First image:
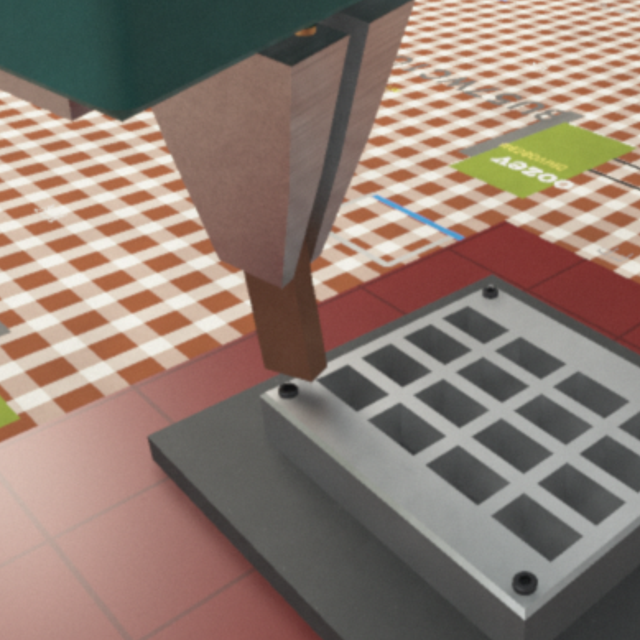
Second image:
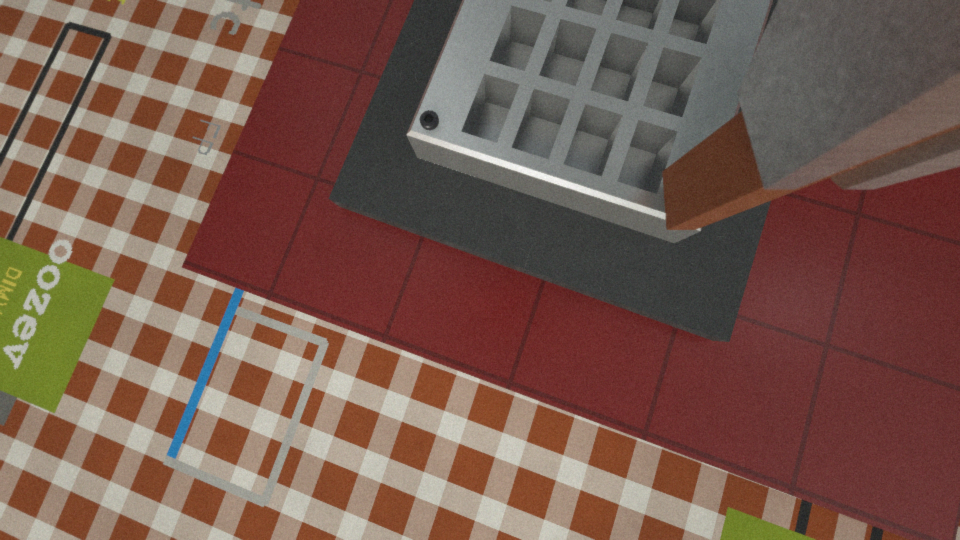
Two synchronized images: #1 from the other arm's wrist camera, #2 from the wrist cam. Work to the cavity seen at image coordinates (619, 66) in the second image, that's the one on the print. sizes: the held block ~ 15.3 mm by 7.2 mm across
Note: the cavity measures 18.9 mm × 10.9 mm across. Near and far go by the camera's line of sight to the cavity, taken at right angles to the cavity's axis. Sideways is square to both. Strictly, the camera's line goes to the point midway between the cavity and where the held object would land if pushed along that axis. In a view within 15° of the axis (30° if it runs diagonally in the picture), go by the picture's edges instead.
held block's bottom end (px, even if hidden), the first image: (296, 370)
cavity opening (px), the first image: (451, 402)
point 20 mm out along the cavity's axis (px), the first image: (450, 341)
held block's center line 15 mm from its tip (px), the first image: (288, 325)
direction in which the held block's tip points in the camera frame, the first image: [0.01, 0.83, 0.55]
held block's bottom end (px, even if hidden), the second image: (676, 201)
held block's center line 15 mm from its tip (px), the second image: (714, 179)
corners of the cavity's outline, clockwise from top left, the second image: (611, 32), (648, 42), (628, 101), (590, 90)
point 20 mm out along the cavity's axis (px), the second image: (647, 6)
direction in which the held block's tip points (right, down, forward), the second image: [0.00, 0.12, 0.99]
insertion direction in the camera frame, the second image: [0.07, 0.14, 0.99]
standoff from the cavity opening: 4 mm
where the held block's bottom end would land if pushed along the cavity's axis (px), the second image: (669, 206)
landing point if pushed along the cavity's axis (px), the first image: (298, 382)
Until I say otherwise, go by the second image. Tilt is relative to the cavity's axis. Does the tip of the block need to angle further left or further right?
Further right
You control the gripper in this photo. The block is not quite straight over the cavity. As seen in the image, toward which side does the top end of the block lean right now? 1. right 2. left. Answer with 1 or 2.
1
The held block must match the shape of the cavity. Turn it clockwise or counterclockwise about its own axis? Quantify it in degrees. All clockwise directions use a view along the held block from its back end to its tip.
21 deg clockwise
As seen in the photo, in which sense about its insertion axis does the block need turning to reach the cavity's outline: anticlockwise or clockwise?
clockwise
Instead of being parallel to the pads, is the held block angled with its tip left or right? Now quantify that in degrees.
0 deg
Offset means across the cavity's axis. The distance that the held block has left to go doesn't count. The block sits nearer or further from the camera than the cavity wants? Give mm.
Nearer, 26 mm.
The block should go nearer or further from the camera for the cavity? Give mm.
Further, 26 mm.
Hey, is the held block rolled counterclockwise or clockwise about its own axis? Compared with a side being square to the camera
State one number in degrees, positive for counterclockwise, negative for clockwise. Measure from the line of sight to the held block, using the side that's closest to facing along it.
-29
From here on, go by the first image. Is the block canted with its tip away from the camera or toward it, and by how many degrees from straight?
Tip away from the camera, 3°
